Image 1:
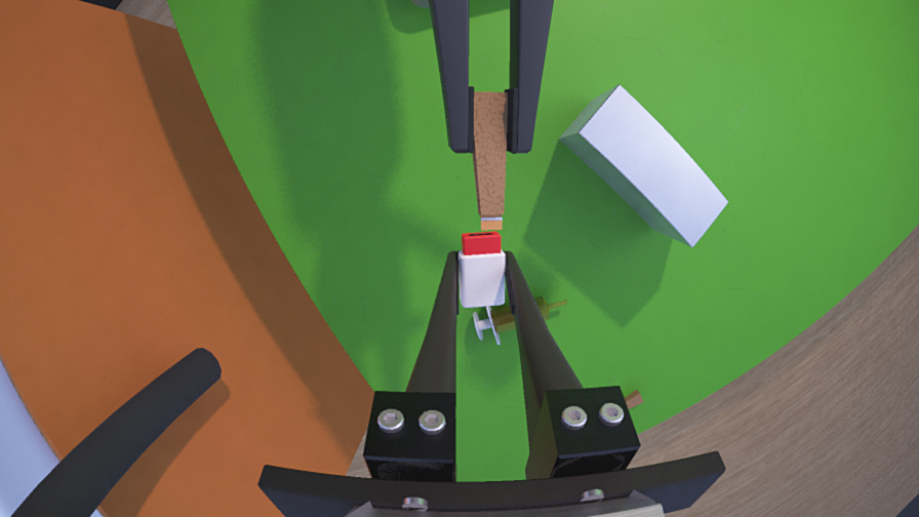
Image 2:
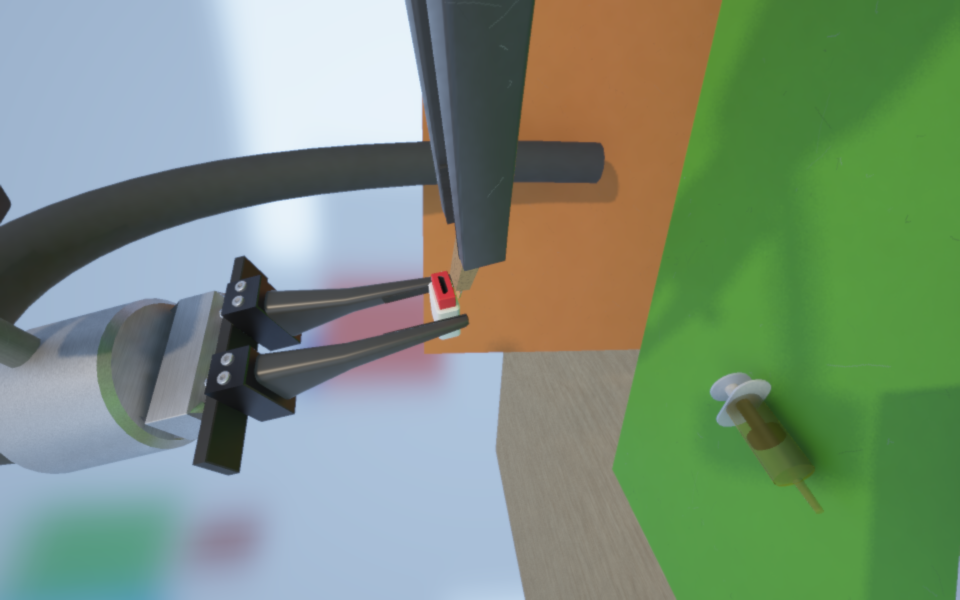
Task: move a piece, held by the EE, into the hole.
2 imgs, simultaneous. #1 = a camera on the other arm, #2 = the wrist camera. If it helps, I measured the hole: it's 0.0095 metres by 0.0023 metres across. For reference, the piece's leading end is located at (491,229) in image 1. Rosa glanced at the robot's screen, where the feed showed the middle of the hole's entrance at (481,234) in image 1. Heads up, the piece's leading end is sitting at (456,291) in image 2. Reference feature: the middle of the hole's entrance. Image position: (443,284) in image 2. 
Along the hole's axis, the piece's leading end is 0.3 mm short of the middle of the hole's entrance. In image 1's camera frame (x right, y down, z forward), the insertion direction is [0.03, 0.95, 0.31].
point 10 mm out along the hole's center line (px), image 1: (480,208)
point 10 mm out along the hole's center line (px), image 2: (441,268)
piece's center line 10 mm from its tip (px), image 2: (461,274)
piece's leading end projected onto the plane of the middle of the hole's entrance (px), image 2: (456,291)
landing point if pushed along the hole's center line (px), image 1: (491,230)

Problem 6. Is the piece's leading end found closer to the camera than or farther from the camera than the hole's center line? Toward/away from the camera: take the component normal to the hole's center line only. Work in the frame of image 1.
farther

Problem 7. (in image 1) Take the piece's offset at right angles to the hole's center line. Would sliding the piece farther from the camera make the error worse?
Yes

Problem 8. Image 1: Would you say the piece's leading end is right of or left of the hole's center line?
right

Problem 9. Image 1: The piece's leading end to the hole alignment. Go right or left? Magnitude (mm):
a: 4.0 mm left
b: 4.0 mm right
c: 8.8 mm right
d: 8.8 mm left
a

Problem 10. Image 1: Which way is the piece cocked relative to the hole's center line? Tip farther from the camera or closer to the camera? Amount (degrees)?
11.5° closer

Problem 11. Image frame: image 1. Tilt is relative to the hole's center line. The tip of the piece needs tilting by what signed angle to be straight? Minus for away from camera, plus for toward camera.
-11.5°
